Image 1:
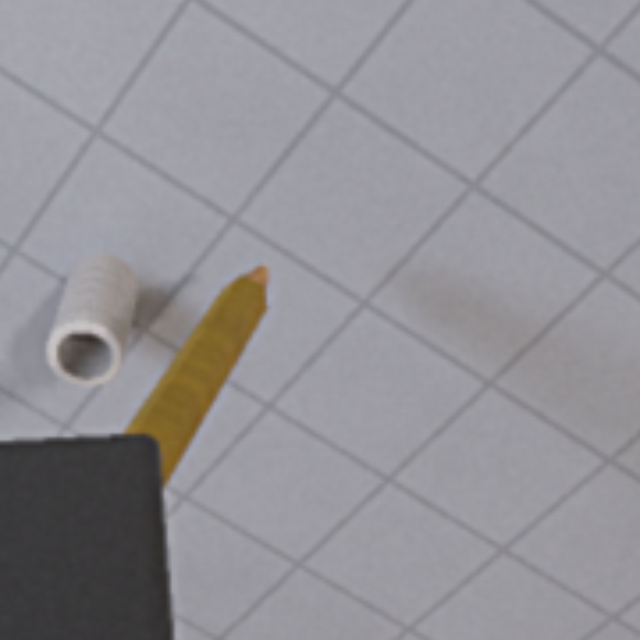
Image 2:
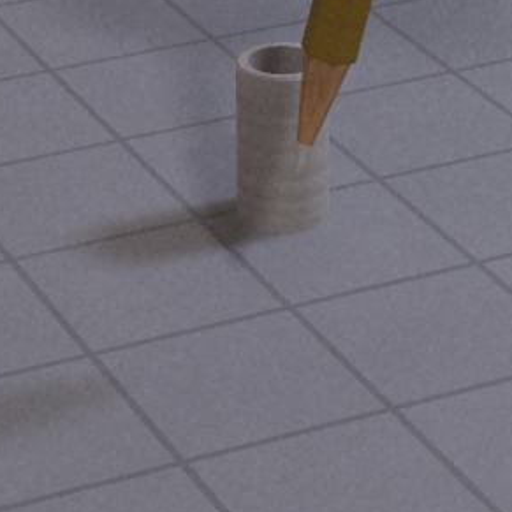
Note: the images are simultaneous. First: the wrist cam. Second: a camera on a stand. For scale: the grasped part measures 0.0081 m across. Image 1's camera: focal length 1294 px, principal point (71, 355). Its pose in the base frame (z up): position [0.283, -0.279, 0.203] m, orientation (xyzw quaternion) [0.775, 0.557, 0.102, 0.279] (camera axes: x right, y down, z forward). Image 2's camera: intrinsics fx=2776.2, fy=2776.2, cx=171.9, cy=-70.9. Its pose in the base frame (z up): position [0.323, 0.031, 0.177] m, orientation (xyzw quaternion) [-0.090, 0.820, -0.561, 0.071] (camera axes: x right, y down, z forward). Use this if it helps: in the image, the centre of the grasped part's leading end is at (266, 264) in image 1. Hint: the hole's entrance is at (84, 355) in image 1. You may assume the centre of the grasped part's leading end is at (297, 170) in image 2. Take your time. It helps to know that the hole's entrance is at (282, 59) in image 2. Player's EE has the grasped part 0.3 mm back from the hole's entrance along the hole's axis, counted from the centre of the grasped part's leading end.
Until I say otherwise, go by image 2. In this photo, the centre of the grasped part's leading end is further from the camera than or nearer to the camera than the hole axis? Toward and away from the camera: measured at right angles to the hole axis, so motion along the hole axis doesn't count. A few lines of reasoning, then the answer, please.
Image 2: leading end at (297, 170), hole at (282, 59)
Image 1: leading end at (266, 264), hole at (84, 355)
Let g be the gap along the axis, d the offset away from image 2's camera, and s the offset to the right in image 2
s ≈ 2.2 mm
In image 2 it looks -15.6 mm out along the axis: 0.91 g + 0.41 d = -15.6
In image 1 it looks 26.7 mm across the axis (right is positive): -0.72 d - 0.69 s = 26.7
Solving: g = 0.5 mm, d = -39.2 mm
Answer: nearer
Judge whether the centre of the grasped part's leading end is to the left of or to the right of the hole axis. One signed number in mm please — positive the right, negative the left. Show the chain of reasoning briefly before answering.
Leading end at (297, 170), hole at (282, 59)
Gap along the axis ≈ 0.3 mm
Pushed straight in, it lands at (297, 172)
Its miss has a component of 14.7 px to the right
Scale that way ≈ 6.78 px/mm
Offset = 14.7 / 6.78 = 2.2 mm
Answer: 2.2
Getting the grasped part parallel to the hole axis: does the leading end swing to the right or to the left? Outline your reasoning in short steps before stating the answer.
Leading end at (297, 170)
20 mm back along its center line: (331, 40)
If it were straight, that would be at (297, 40)
The difference has a component of 34.3 px to the right
At about 7.22 px/mm, that's 34.3 / 7.22 = 4.8 mm
Its back end leans asin(4.8 / 20) = 14° that way, so its leading end points to the left
Answer: right
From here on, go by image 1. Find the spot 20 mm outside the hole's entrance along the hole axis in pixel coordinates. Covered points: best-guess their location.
(68, 418)
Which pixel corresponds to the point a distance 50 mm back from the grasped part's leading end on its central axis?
(196, 376)
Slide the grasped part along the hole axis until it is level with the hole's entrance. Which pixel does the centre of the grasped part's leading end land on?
(266, 263)
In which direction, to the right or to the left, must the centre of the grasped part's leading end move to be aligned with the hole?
left
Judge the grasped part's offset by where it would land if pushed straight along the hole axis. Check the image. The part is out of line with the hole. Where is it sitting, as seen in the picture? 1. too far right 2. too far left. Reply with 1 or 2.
1
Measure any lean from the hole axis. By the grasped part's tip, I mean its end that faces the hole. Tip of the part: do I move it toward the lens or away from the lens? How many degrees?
Toward the lens, 9°
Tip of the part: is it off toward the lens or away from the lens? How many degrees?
Away from the lens, 9°
